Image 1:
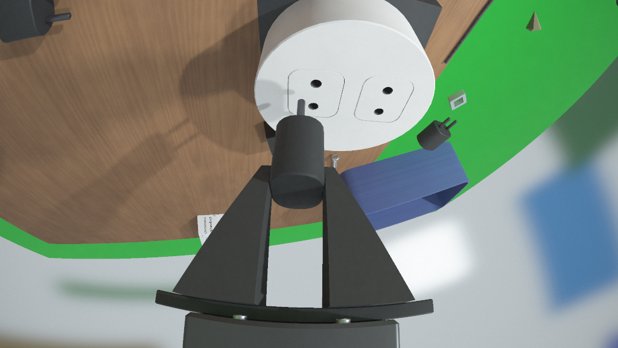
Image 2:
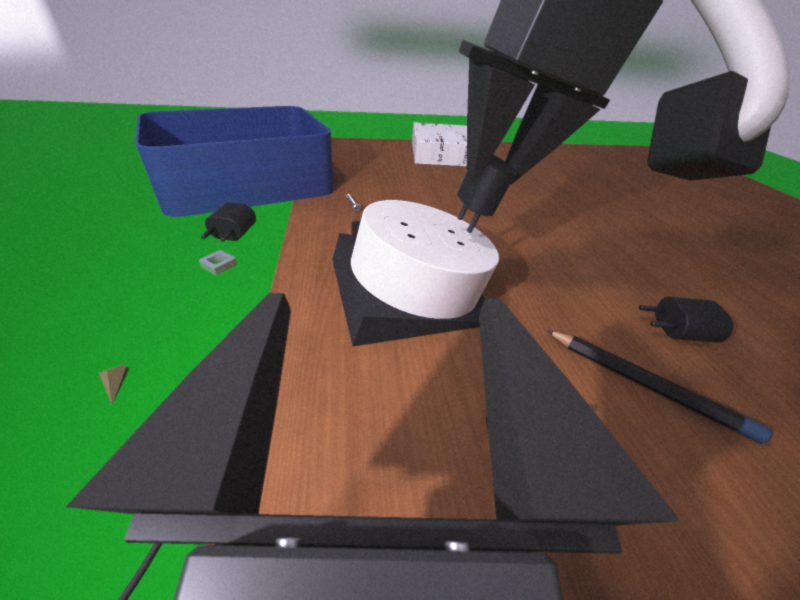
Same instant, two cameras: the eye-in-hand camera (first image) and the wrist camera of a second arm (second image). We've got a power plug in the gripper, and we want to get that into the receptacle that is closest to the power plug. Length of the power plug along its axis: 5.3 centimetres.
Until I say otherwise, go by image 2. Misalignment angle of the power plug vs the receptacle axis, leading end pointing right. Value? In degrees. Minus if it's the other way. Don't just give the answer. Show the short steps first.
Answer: Leading end at (464, 225)
50 mm back along its center line: (493, 165)
If it were straight, that would be at (491, 163)
The difference has a component of 3.5 px right
At about 1.39 px/mm, that's 3.5 / 1.39 = 2.5 mm
Its back end leans asin(2.5 / 50) = 3° that way, so its leading end points left
=> -3
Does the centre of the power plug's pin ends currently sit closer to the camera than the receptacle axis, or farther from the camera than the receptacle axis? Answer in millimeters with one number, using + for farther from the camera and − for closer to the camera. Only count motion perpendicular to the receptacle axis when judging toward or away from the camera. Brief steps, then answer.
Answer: Image 2: leading end at (464, 225), receptacle at (455, 237)
Image 1: leading end at (301, 113), receptacle at (314, 95)
Let g be the gap along the axis, d the offset away from image 2's camera, and s the offset to the right in image 2
s ≈ 2.1 mm
In image 2 it looks 11.2 mm out along the axis: 0.93 g + 0.36 d = 11.2
In image 1 it looks -7.8 mm across the axis (right is positive): -0.62 d - 0.79 s = -7.8
Solving: g = 8.2 mm, d = 9.9 mm
=> 9.9
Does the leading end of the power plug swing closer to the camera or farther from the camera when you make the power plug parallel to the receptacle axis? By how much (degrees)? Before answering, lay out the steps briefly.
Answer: If it were straight, the power plug would be seen about 71° from end-on
It's seen about 68° from end-on
Its back end leans 71 - 68 = 3° closer to the camera, so its leading end points farther from the camera
=> Closer, 3°
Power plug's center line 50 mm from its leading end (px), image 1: (297, 188)
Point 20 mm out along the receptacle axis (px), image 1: (314, 121)
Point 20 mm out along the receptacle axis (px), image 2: (465, 214)
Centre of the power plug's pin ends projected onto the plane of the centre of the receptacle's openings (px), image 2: (460, 234)
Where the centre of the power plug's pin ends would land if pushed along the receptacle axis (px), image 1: (301, 103)
